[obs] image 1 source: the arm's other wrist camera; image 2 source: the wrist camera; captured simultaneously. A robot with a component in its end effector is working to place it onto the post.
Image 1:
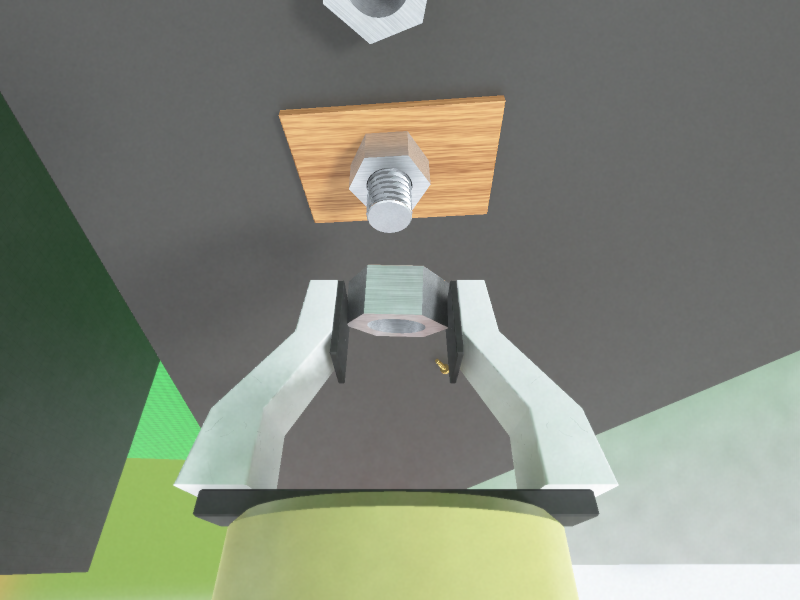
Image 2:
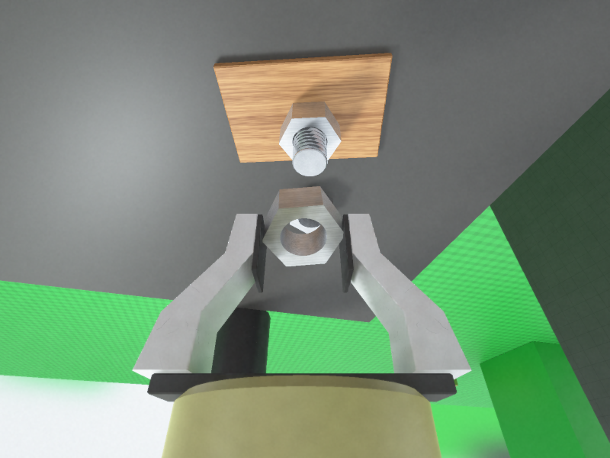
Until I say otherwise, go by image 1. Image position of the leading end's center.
(398, 281)
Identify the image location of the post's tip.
(389, 218)
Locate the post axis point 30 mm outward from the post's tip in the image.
(389, 274)
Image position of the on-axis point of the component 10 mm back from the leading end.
(397, 307)
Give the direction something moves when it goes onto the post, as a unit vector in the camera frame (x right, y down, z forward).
[-0.01, -0.84, 0.55]
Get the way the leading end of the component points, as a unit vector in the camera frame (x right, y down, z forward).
[0.04, -0.95, 0.30]
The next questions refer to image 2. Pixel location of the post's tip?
(309, 163)
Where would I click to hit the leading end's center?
(302, 216)
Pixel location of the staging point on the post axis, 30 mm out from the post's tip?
(309, 203)
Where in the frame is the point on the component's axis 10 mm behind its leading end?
(303, 228)
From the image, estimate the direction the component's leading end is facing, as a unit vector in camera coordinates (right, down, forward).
[-0.04, -0.58, 0.82]
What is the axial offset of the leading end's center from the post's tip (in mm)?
35.8
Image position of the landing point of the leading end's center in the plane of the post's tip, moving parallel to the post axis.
(303, 168)
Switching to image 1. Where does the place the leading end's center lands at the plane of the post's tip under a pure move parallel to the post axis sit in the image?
(397, 211)
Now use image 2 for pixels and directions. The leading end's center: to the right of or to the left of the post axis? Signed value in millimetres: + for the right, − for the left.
-3.5
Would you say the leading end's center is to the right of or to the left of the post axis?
Left
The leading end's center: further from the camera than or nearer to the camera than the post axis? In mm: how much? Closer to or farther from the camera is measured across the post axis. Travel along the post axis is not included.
3.7 mm further
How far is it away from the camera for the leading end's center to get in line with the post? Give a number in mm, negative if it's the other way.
-3.7
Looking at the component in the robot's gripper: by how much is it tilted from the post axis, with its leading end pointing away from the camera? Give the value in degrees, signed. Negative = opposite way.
15
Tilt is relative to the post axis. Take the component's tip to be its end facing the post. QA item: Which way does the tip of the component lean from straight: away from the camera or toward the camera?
The tip leans 15° away from the camera.
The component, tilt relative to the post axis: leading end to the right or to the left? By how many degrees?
3° left
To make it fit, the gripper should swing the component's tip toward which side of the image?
Right
